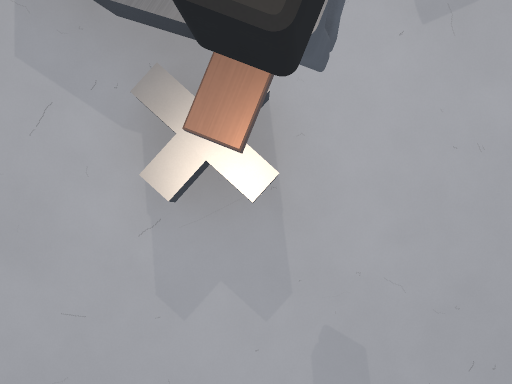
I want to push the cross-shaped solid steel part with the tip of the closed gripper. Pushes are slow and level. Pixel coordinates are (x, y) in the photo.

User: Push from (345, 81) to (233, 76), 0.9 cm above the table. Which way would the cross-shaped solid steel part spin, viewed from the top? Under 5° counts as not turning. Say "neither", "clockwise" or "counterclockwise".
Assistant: counterclockwise

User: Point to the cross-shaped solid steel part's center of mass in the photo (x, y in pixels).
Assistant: (206, 135)
